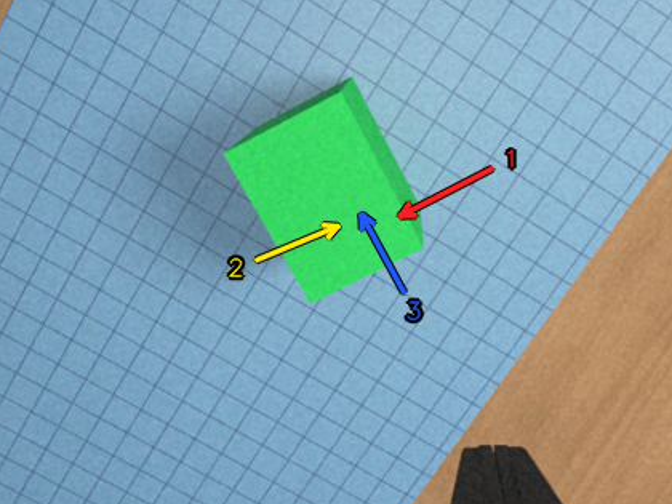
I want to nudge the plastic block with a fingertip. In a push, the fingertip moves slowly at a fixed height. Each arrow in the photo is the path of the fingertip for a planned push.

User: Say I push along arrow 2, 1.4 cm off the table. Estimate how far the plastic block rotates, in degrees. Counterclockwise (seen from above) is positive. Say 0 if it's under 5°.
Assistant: 32
